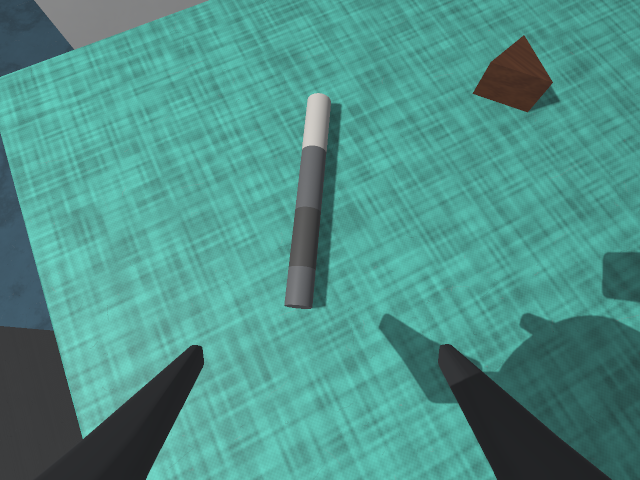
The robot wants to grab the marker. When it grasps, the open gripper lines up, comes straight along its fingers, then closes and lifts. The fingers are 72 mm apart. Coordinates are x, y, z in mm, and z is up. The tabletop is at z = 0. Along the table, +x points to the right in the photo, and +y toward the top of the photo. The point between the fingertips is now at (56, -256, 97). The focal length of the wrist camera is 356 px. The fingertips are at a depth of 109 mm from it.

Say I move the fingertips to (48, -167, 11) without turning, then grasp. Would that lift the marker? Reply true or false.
true

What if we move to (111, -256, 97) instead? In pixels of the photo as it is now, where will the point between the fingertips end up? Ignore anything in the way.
(500, 354)

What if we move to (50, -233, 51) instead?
(308, 299)
